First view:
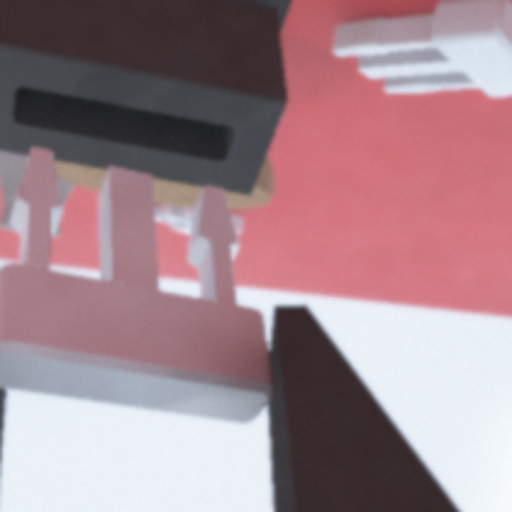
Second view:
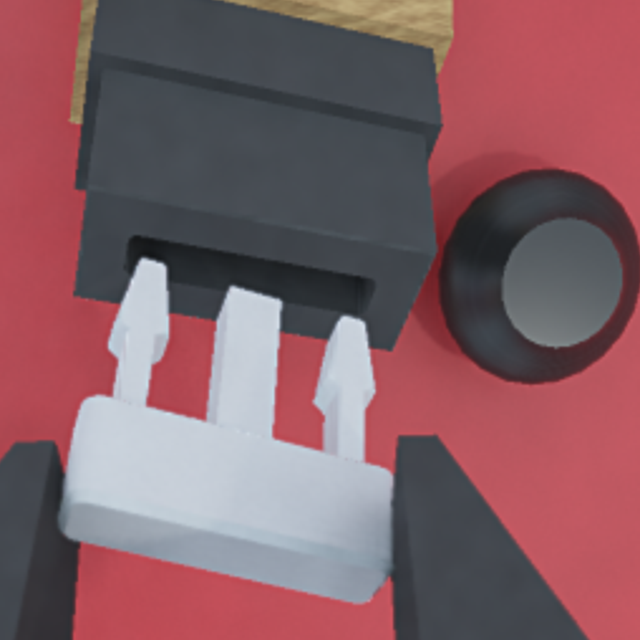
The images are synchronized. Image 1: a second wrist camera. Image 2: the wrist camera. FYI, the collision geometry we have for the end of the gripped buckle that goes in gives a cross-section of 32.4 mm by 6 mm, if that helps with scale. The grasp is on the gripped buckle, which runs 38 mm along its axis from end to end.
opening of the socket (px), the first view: x=125, y=125
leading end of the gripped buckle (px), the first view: x=125, y=183
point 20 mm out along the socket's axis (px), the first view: x=121, y=218
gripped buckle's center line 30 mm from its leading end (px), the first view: x=131, y=342
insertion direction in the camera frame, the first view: [-0.01, -0.81, 0.58]
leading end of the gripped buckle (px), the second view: x=248, y=308
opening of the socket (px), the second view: x=251, y=276
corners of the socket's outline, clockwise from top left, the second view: x=129, y=233, x=379, y=279, x=364, y=316, x=122, y=273
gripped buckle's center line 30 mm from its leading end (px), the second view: x=232, y=497
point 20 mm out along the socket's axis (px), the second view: x=249, y=390
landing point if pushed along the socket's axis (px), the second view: x=249, y=257
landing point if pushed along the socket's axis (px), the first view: x=126, y=142
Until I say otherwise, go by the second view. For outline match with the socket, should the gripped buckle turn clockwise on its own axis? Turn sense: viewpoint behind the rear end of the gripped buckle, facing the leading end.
no
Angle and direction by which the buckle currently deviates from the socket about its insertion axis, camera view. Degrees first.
5° clockwise
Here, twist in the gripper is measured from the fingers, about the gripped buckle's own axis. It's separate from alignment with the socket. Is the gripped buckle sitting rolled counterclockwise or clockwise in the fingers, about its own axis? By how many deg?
clockwise, 20°
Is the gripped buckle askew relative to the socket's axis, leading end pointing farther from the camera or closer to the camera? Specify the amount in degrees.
farther, 1°
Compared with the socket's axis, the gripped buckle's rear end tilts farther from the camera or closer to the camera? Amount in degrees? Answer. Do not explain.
closer, 1°
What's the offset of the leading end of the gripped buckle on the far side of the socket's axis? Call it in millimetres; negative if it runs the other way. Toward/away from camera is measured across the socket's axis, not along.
-3.2
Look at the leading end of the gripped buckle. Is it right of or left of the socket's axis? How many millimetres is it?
left, 0.2 mm
